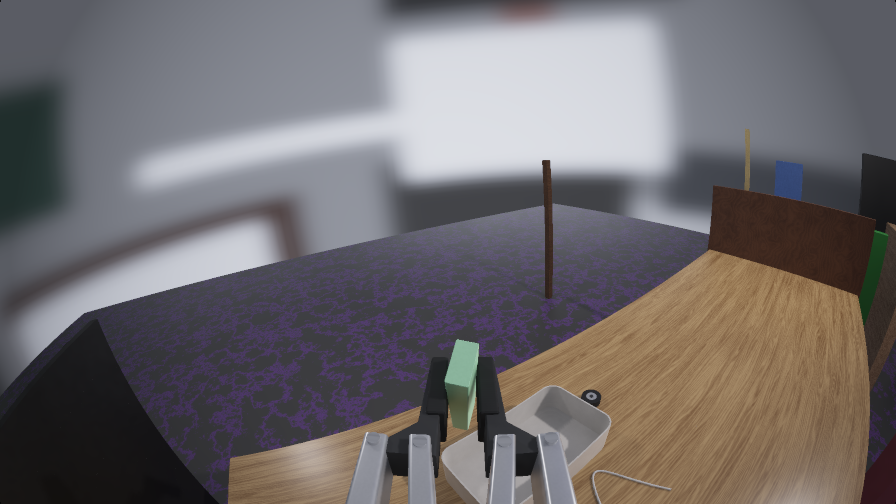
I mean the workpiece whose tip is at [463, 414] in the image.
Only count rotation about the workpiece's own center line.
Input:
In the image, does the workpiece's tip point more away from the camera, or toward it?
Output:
away

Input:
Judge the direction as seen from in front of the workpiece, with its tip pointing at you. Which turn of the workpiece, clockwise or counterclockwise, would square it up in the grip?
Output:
clockwise
